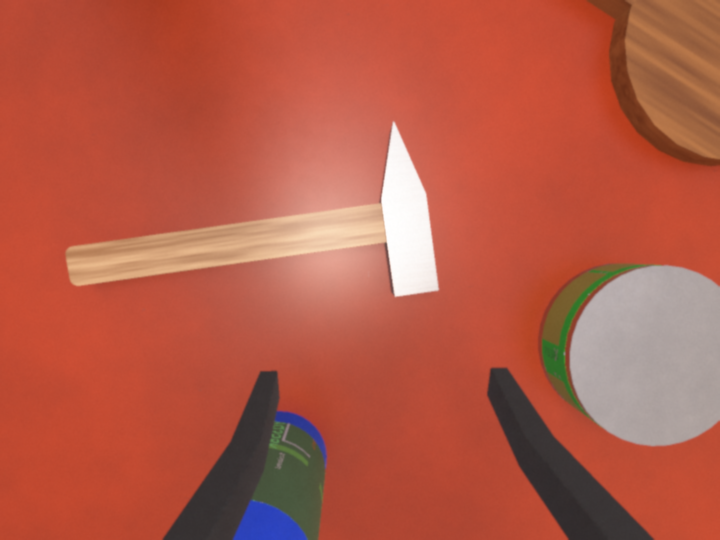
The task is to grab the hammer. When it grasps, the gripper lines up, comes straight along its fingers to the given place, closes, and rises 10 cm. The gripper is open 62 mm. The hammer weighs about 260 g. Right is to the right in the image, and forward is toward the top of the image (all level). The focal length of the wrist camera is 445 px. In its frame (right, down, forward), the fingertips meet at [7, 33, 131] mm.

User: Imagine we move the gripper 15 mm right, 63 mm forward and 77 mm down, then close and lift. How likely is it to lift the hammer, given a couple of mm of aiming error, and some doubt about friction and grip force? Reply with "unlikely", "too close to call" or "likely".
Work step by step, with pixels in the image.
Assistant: Open fingertips: [337, 199] and [471, 199]
Their height above the table: 31 mm
Way in: clear.
Between the pads: nothing. They close 8 mm short of it.
Answer: unlikely
